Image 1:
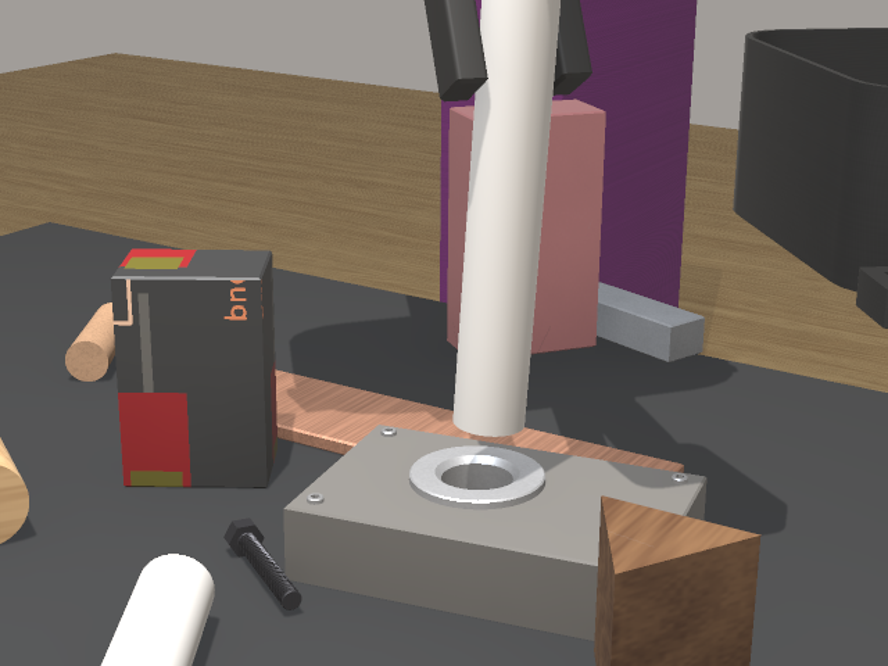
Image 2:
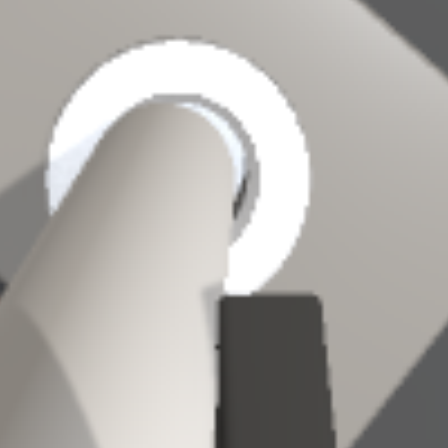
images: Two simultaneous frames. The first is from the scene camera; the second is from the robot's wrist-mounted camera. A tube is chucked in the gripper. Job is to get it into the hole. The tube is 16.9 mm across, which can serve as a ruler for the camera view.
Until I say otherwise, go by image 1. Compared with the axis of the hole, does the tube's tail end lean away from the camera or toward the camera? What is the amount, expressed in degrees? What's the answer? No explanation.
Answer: 0 degrees
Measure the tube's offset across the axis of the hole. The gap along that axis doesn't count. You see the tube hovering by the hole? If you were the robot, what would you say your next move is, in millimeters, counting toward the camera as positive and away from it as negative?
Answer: -1.5 mm
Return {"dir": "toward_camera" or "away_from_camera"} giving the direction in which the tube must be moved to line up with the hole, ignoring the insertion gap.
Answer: {"dir": "away_from_camera"}
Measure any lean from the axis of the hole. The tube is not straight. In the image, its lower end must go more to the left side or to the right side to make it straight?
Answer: right
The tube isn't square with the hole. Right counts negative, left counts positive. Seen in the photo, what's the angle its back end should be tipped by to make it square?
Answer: 3°
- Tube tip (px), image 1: (488, 422)
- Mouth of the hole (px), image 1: (477, 472)
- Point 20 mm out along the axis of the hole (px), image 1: (478, 394)
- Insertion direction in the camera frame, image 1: [-0.01, 0.95, 0.33]
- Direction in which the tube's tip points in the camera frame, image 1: [-0.06, 0.94, 0.33]
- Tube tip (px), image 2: (162, 179)
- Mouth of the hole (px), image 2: (177, 178)
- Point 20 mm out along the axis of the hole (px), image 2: (177, 213)
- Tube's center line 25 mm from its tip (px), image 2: (148, 221)
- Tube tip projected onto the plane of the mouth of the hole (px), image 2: (163, 157)
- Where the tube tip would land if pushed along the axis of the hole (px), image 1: (487, 474)
